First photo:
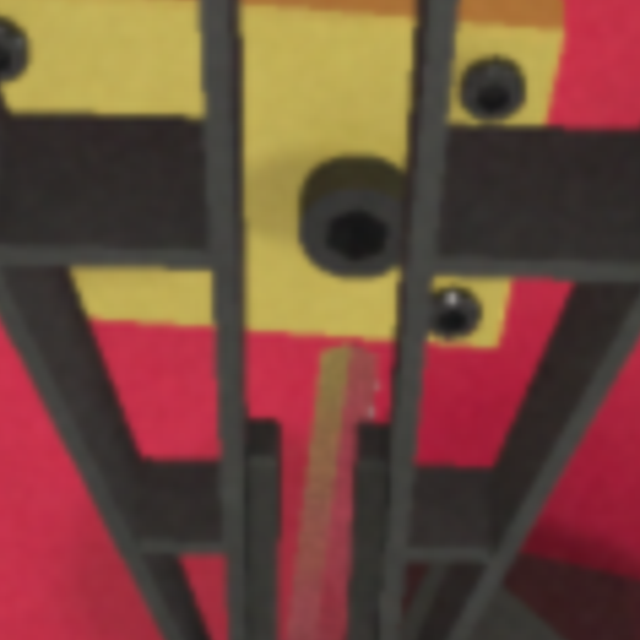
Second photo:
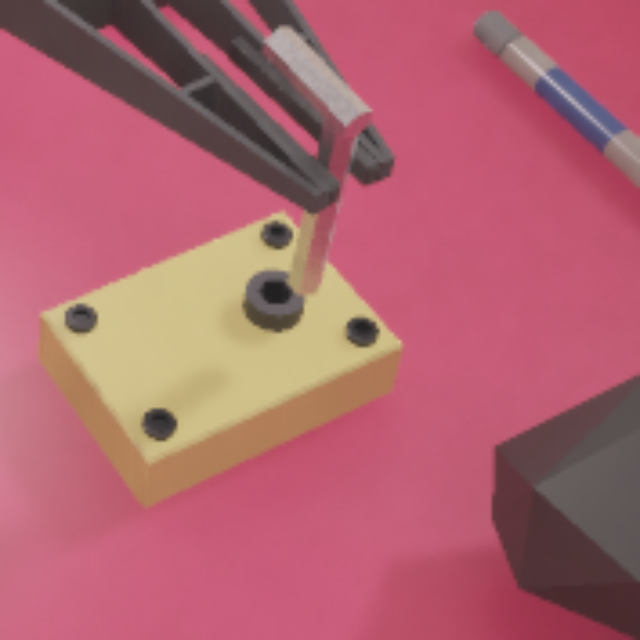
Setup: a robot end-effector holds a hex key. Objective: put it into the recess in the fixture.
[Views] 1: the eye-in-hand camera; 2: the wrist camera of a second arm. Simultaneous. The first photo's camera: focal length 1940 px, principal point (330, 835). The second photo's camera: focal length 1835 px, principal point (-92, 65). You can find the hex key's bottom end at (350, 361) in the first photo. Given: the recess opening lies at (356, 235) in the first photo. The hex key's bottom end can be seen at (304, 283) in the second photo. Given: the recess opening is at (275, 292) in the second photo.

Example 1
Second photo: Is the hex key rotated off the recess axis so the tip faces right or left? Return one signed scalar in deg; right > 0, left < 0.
-1

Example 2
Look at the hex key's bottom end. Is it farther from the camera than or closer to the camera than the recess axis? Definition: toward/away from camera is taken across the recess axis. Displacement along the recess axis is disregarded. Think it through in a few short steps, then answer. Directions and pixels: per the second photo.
The second photo: tip at (304, 283), recess at (275, 292)
The first photo: tip at (350, 361), recess at (356, 235)
Let g be the gap along the axis, d the offset away from the second photo's camera, and s the offset to the right in the second photo
s ≈ 4.7 mm
In the second photo it looks 2.5 mm out along the axis: 0.65 g + 0.76 d - 0.01 s = 2.5
In the first photo it looks 11.2 mm out along the axis: 0.66 g - 0.5 d + 0.56 s = 11.2
Solving: g = 9.4 mm, d = -4.7 mm
Answer: closer

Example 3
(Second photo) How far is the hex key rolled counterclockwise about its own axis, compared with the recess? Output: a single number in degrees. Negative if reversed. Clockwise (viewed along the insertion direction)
3

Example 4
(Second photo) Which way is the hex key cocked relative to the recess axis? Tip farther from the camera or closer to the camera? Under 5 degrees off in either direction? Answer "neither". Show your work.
If it were straight, the hex key would be seen about 41° from end-on
It's seen about 34° from end-on
Its back end leans 41 - 34 = 7° closer to the camera, so its tip points farther from the camera
Answer: farther

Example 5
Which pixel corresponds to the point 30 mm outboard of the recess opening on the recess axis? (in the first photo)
(354, 480)

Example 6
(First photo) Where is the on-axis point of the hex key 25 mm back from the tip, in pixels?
(323, 586)

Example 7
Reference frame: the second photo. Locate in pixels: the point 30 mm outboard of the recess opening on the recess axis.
(295, 180)

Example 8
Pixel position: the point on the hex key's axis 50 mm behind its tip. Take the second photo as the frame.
(345, 111)

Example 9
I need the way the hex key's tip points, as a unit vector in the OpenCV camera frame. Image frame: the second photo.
[0.04, 0.63, 0.77]

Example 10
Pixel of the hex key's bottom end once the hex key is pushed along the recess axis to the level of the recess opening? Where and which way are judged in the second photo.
(297, 317)

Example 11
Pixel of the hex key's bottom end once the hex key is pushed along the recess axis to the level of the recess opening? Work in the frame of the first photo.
(351, 289)

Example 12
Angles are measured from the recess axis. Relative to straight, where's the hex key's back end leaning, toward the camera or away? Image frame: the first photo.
It's leaning away from the camera.
